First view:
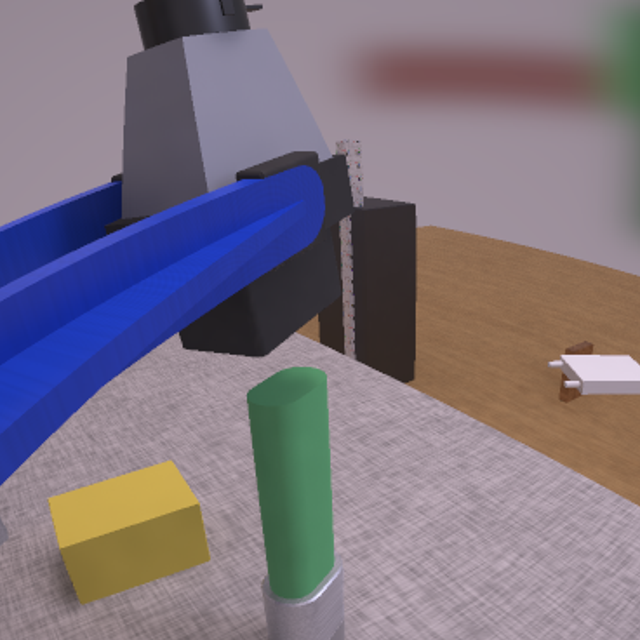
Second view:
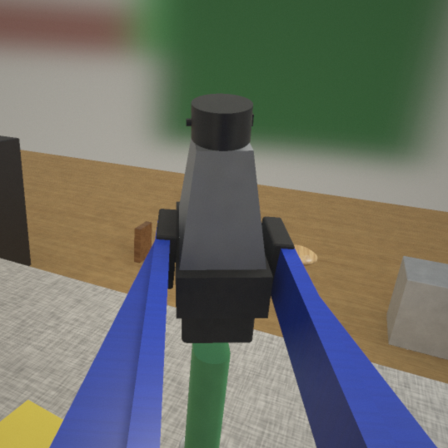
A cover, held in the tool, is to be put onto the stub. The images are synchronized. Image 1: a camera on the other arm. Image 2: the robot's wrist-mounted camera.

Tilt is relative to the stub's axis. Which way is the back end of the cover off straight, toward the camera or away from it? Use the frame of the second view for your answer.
Toward the camera, by 8°.
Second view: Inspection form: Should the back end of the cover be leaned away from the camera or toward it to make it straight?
The back end should be leaned 8° away from the camera.
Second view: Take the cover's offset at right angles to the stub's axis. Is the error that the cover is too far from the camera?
No
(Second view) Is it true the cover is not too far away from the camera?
Yes
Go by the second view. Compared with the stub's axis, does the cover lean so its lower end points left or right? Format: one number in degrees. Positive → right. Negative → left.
3
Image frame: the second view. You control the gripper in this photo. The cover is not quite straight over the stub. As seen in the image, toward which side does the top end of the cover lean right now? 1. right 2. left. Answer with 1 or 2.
2
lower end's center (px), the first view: [264, 319]
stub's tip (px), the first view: [287, 385]
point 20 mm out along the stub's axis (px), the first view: [281, 312]
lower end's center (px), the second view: [213, 310]
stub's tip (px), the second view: [211, 343]
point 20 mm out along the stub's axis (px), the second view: [215, 302]
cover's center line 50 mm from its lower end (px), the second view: [218, 190]
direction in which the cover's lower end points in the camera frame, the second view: [0.02, 0.87, 0.50]
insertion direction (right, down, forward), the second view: [-0.04, 0.93, 0.38]
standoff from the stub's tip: 19.6 mm
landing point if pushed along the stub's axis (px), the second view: [209, 352]
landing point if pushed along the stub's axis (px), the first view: [271, 392]
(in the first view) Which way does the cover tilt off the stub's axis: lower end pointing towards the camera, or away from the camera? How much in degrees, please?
away, 4°
